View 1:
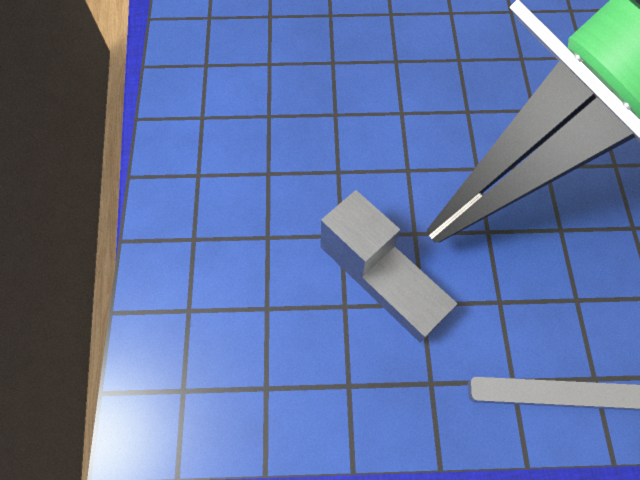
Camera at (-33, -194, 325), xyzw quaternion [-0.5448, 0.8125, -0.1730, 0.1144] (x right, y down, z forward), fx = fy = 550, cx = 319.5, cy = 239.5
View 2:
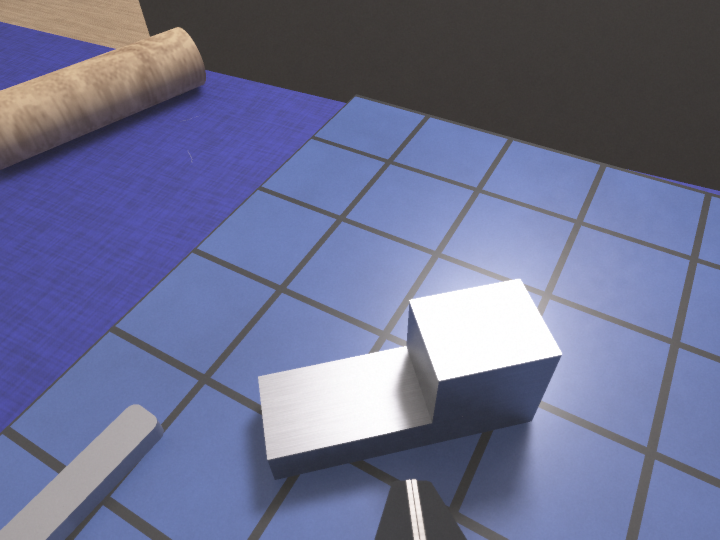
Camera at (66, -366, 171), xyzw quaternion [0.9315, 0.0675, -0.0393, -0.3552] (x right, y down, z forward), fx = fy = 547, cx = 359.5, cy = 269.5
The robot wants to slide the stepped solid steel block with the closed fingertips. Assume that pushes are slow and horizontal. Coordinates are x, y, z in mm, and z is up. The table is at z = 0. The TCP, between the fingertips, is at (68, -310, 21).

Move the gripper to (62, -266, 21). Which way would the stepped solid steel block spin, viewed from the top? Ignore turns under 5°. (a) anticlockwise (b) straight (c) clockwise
b

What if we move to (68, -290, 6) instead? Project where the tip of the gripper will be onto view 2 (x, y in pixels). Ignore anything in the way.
(414, 441)

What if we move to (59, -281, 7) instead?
(390, 411)

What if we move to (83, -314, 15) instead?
(464, 519)
